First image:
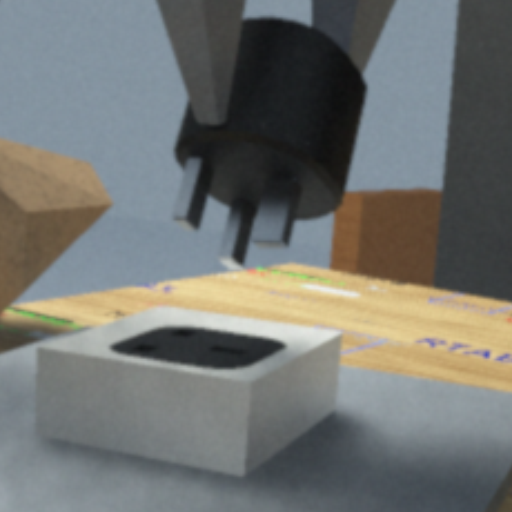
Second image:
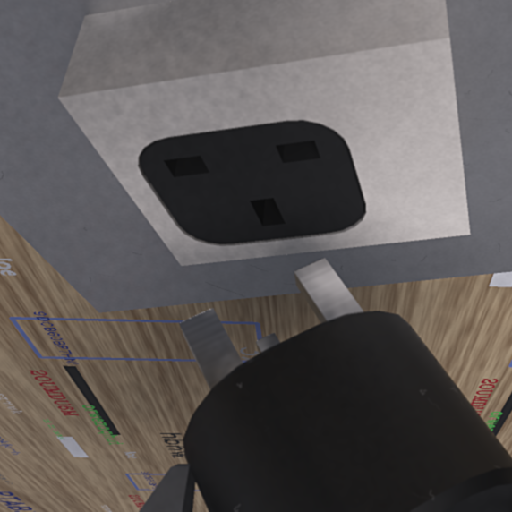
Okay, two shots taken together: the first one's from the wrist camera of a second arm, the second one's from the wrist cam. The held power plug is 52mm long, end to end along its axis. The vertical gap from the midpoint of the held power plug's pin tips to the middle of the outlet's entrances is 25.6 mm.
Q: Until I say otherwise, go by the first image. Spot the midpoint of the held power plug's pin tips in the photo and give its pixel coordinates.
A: (241, 245)

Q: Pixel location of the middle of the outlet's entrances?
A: (200, 345)

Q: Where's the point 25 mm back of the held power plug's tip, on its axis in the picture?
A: (265, 153)

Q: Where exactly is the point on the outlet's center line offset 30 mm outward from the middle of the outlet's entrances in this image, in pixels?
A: (208, 223)

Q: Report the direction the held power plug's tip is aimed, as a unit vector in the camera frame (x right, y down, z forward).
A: [-0.23, 0.94, -0.25]

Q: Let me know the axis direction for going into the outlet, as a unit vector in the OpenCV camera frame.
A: [-0.07, 0.96, 0.26]

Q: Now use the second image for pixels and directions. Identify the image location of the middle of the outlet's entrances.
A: (257, 190)

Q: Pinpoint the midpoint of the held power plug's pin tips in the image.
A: (261, 324)

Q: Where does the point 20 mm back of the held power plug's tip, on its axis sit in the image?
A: (310, 406)

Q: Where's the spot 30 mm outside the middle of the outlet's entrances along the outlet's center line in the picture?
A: (243, 323)

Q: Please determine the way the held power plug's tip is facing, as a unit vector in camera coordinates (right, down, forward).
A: [-0.50, -0.64, 0.59]

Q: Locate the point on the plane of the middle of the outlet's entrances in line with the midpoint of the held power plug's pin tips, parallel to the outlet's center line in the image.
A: (270, 216)

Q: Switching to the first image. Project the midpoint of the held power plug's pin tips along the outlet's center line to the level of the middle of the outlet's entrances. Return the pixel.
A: (234, 351)

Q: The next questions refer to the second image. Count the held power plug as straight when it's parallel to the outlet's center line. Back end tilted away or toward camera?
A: toward

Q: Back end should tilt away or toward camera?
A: away

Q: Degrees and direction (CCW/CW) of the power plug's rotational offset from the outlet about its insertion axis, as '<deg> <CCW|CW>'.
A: 11 CW

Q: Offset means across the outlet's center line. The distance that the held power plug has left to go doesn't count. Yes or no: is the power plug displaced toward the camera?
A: No

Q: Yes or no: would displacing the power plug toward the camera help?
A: Yes

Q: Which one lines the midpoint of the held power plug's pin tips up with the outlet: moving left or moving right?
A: left

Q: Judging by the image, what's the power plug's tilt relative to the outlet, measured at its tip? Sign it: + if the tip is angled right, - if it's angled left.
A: -28°

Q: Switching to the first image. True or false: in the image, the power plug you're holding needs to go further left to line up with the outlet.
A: True

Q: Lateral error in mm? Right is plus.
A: 8.3 mm
